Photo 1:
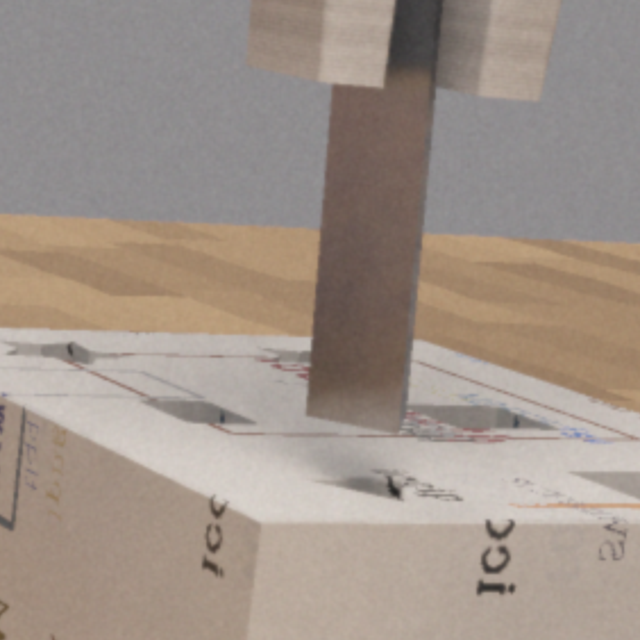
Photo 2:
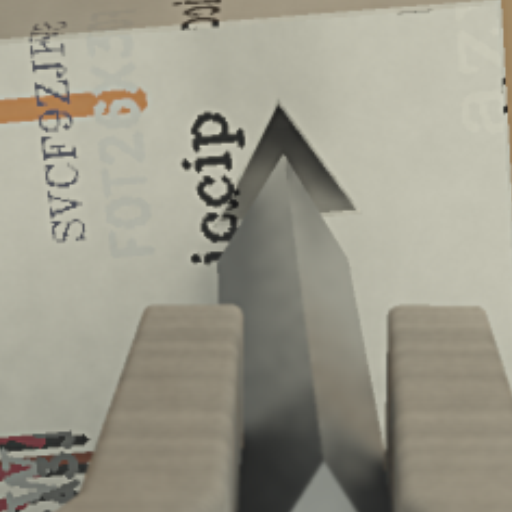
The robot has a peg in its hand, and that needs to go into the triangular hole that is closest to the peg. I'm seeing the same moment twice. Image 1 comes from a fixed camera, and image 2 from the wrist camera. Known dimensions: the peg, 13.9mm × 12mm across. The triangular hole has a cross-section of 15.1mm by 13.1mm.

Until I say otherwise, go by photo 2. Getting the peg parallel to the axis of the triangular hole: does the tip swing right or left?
right
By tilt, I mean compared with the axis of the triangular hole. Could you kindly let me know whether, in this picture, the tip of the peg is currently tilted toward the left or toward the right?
The tip is tilted toward the left.
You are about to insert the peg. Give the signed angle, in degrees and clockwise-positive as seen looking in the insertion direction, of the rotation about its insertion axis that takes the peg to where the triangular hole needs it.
-5°
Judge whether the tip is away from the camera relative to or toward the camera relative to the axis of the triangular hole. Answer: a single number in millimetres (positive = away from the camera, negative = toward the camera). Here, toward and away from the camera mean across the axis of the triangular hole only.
2.0
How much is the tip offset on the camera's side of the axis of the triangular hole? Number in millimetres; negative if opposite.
-2.0
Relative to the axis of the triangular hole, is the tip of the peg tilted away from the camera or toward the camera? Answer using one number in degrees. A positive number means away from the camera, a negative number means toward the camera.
0
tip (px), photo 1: (369, 421)
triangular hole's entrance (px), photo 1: (367, 485)
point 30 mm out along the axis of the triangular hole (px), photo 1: (399, 244)
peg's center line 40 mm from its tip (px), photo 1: (398, 94)
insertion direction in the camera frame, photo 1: [-0.08, 0.96, 0.25]
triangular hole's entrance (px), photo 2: (284, 179)
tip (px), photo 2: (283, 225)
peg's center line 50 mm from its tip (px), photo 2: (312, 470)
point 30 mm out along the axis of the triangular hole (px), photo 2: (283, 300)
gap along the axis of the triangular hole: 7.7 mm
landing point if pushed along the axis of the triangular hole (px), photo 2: (283, 196)
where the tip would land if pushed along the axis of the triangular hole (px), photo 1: (361, 482)
